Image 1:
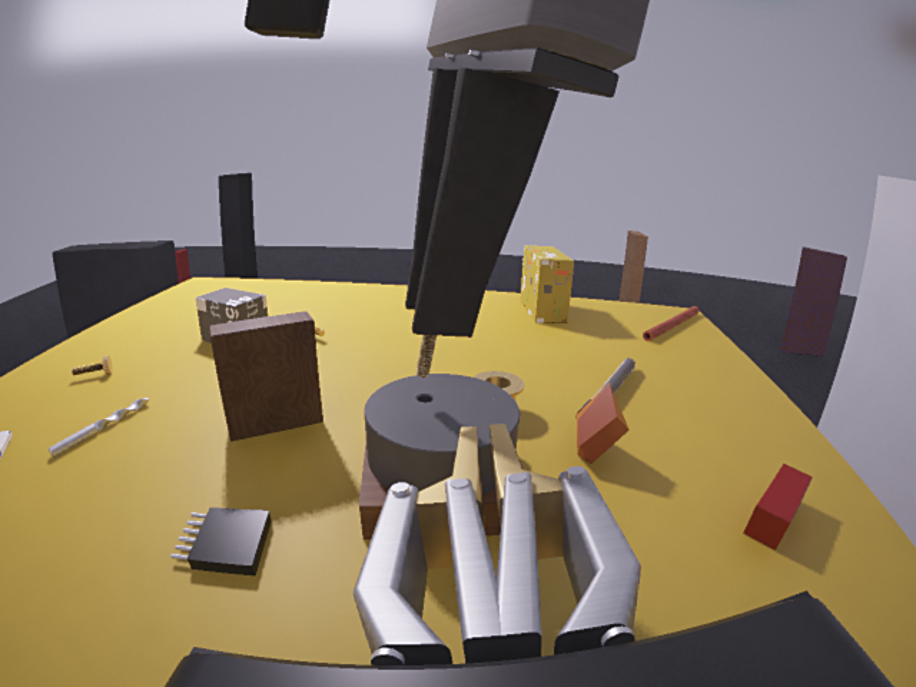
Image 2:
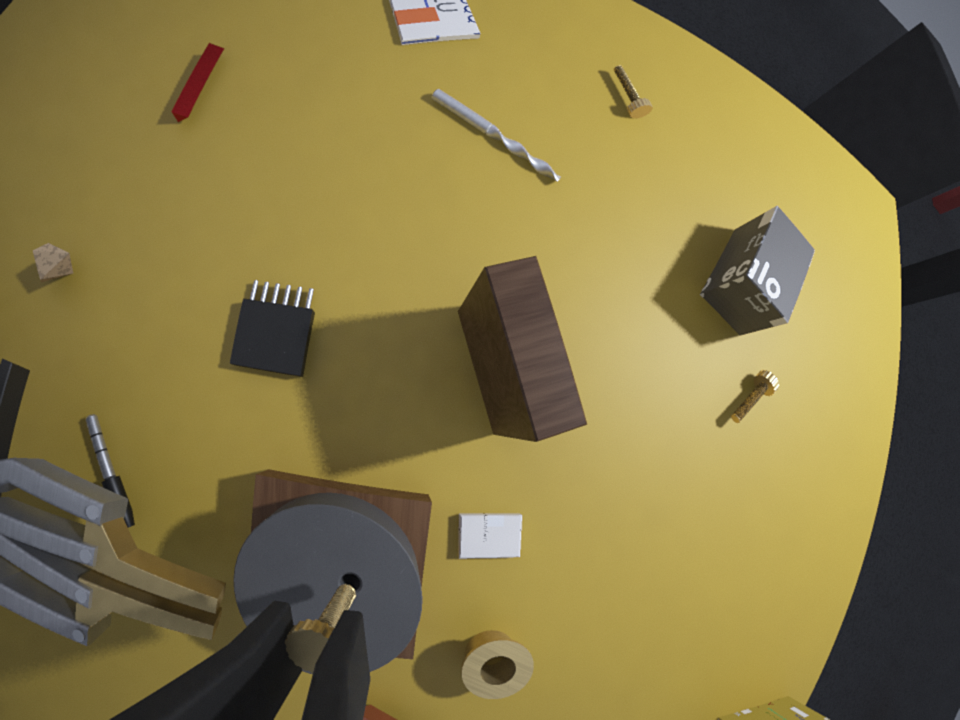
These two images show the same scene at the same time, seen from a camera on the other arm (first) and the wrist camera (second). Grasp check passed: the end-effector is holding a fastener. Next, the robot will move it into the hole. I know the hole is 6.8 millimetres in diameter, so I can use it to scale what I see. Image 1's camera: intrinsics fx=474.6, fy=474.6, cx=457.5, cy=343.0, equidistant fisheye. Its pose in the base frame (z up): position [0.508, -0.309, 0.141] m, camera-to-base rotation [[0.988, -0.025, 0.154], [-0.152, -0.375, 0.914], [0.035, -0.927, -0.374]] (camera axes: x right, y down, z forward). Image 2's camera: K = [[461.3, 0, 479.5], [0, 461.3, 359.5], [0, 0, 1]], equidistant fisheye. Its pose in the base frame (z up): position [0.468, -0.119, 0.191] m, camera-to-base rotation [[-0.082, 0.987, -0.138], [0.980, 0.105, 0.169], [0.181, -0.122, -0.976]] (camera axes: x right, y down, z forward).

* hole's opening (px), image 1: x=425, y=397
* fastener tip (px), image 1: x=422, y=373
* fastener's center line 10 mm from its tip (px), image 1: x=426, y=354
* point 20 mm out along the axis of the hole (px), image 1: x=425, y=355
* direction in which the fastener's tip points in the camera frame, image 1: [-0.20, 0.84, 0.50]
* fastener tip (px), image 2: x=346, y=592
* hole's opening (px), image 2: x=350, y=583
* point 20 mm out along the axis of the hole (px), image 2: x=344, y=606
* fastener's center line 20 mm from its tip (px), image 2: x=327, y=625
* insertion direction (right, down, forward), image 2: [-0.18, 0.12, 0.98]
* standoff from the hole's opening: 11.6 mm
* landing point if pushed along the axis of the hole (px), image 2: x=349, y=579
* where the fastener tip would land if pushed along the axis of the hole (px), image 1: x=422, y=398

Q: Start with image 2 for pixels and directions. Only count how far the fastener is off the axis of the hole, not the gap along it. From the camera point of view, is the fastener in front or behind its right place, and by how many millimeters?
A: In front, 1.3 mm

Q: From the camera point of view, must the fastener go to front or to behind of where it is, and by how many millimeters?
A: To behind, 1.3 mm

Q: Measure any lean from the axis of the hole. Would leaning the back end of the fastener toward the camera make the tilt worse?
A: No

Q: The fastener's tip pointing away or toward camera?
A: toward

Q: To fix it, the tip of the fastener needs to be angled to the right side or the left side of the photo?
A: It needs to be angled to the left side.

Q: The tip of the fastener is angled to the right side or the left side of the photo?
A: It is angled to the right side.
